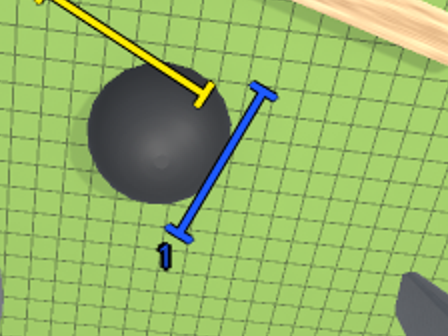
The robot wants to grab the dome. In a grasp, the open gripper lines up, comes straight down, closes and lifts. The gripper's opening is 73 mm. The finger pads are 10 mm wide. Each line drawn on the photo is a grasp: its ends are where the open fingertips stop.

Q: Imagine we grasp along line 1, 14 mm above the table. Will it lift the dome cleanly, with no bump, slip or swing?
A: No.
